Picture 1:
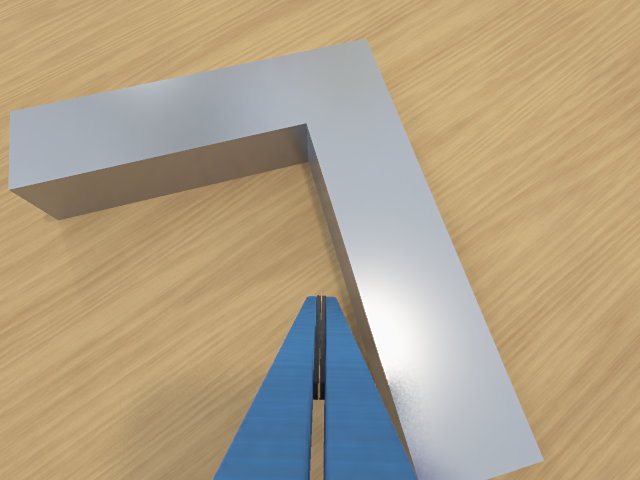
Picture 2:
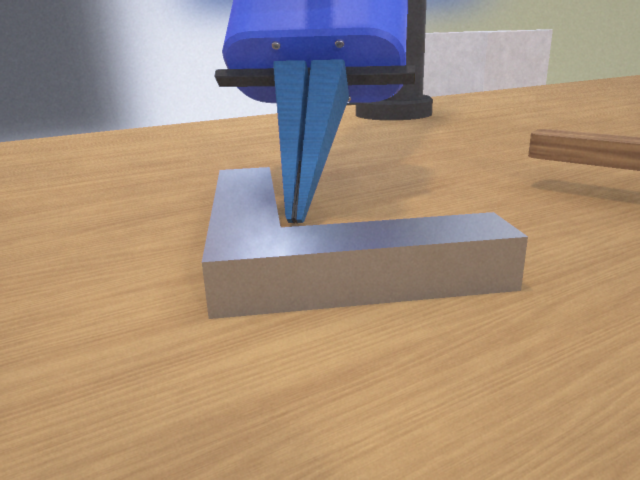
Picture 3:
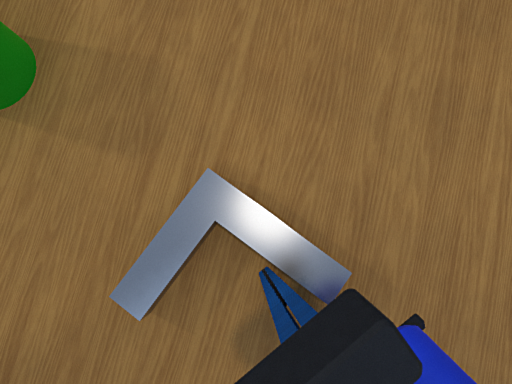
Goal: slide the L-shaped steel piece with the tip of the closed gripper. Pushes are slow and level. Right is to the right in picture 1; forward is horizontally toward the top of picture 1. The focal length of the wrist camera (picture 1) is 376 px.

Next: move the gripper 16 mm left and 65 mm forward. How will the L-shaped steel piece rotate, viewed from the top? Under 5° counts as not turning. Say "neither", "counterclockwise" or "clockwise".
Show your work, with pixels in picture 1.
The push goes from (321, 302) to (277, 122).
In picture 1, it goes mostly up.
The center of mass is at (292, 192). Projected to the push's height, it's at (293, 199).
The push's line passes through the center of mass.
Pushing up, through the center of mass, slides it with almost no turn.
Answer: neither

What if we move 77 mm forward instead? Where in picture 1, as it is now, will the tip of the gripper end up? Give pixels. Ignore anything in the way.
(321, 93)

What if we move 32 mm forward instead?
(321, 205)

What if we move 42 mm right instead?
(463, 302)
